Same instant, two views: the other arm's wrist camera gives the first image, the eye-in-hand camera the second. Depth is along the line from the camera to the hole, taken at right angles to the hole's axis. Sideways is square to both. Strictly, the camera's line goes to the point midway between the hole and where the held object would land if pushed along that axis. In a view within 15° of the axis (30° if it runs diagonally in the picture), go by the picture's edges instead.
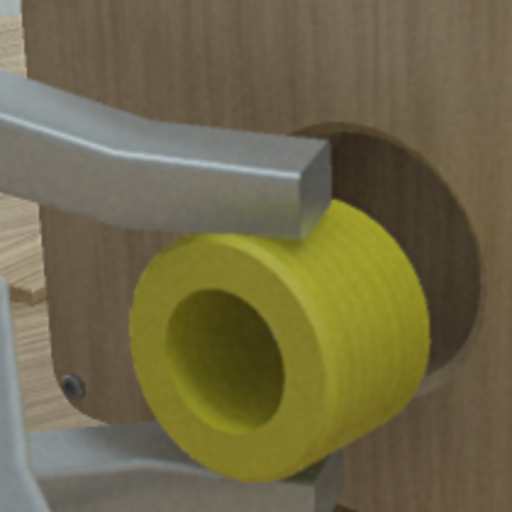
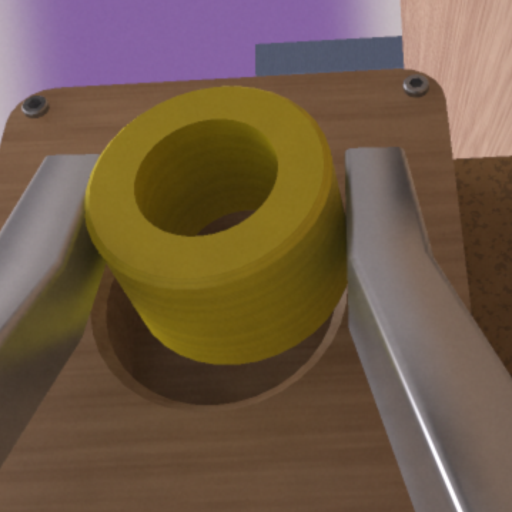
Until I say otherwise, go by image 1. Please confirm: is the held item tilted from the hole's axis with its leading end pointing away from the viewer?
yes
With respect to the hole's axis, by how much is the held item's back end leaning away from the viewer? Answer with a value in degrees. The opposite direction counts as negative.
-3
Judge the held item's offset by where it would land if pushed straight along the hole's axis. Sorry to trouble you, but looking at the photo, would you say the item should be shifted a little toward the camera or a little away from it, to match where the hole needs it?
toward
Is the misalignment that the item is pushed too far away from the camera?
Yes
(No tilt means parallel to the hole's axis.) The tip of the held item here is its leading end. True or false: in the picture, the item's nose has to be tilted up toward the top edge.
True
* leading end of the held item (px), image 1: (322, 315)
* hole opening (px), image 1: (355, 264)
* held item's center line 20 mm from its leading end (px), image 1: (237, 354)
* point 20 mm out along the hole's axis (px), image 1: (273, 309)
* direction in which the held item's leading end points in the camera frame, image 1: [0.68, -0.27, 0.68]
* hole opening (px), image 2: (219, 289)
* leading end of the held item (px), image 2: (242, 262)
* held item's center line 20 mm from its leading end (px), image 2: (211, 188)
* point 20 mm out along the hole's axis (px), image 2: (196, 222)
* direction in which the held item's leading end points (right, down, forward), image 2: [0.12, 0.60, 0.79]
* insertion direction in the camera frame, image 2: [0.05, 0.60, 0.80]
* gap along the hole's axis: 8.2 mm
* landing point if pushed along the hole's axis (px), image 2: (250, 288)
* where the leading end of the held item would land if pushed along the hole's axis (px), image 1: (355, 297)
